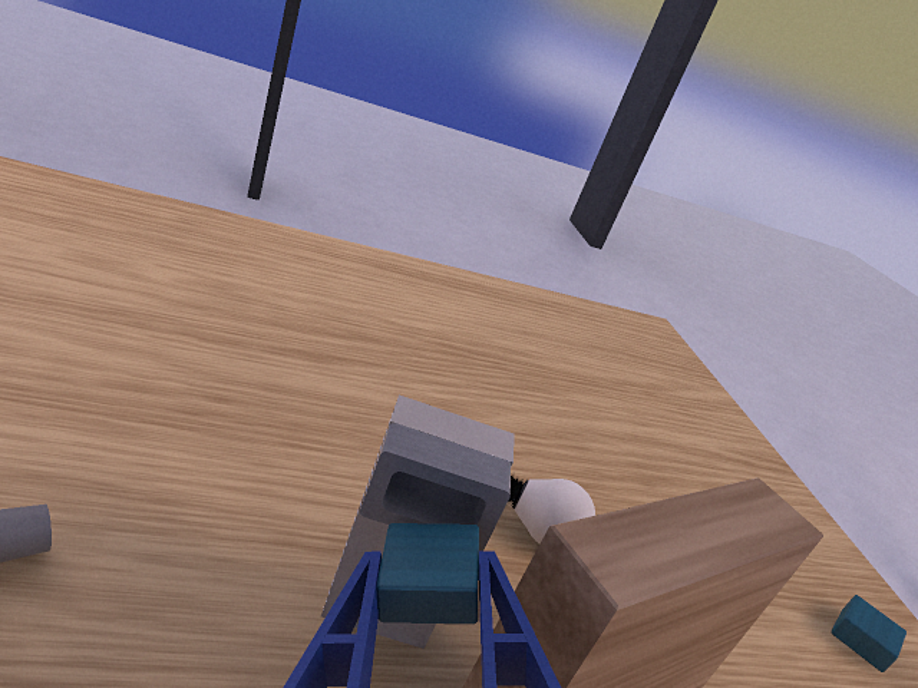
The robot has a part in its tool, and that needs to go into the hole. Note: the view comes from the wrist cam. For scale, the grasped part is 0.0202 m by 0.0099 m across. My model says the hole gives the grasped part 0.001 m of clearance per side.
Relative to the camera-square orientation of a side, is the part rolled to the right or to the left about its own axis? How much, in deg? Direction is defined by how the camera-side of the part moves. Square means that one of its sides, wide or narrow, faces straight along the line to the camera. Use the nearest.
Left, 6°
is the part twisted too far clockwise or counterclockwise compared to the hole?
counterclockwise
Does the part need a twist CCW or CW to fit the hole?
It needs a 19° twist CW.
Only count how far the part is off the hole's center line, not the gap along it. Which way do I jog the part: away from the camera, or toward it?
toward
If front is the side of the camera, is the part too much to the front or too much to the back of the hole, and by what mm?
Too much to the back, 6 mm.
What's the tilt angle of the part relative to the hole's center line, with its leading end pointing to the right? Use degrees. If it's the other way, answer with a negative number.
-3
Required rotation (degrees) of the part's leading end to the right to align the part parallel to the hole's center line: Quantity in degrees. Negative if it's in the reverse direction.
3
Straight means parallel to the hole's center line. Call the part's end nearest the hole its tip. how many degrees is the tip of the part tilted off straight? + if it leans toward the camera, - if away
-3°
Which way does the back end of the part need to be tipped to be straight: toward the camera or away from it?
The back end needs to be tipped away from the camera.
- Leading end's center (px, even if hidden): (433,539)
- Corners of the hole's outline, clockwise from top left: (394,469), (488,500), (471,537), (379,508)
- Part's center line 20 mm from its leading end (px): (427,607)
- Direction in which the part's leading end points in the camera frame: [0.03, -0.41, 0.91]
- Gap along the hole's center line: 5 mm
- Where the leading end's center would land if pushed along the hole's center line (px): (436,525)
